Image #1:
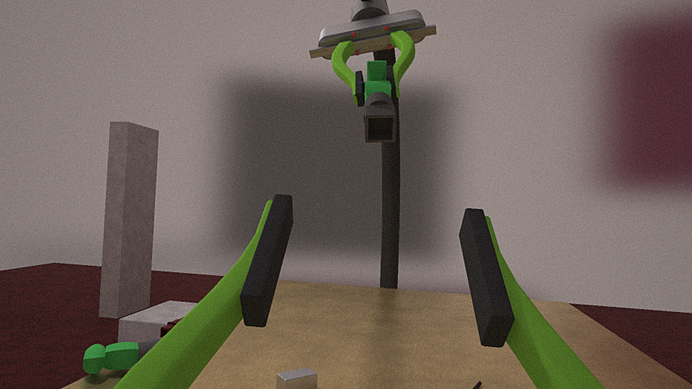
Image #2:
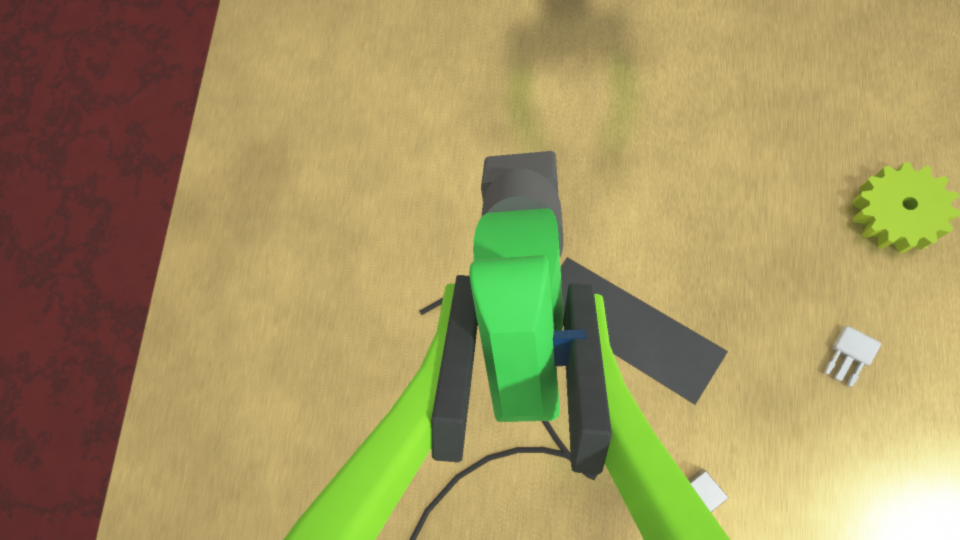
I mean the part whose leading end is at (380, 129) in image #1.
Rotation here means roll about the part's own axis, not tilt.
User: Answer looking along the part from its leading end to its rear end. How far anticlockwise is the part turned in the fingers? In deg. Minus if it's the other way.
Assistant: -10
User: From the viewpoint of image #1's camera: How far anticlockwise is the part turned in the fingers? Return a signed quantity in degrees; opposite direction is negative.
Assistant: -10
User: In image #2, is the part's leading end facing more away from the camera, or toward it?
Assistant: Away
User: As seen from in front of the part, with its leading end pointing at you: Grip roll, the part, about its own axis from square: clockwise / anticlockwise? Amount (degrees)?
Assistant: 10° clockwise
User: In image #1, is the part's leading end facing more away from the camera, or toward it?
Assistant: Toward
